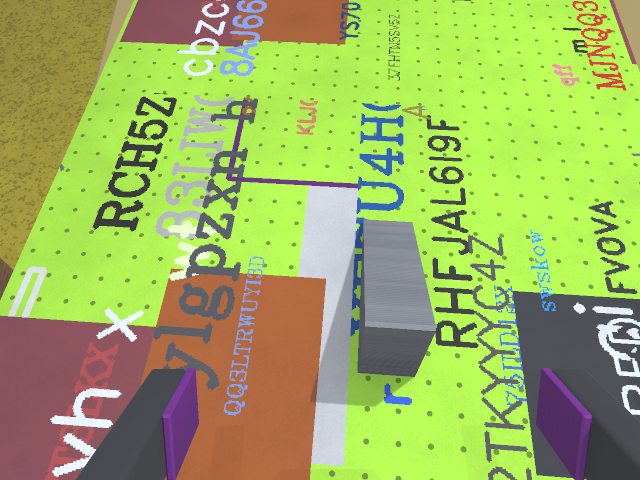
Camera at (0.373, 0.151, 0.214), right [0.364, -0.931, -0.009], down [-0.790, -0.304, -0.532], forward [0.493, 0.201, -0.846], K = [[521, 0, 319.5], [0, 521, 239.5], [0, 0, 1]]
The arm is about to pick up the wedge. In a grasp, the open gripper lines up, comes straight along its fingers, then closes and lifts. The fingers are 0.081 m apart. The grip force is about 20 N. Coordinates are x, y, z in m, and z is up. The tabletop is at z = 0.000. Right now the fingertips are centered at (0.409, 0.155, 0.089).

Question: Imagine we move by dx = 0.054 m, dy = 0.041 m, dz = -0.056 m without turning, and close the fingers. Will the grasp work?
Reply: No.

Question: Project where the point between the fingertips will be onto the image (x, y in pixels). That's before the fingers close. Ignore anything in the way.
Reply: (303, 270)
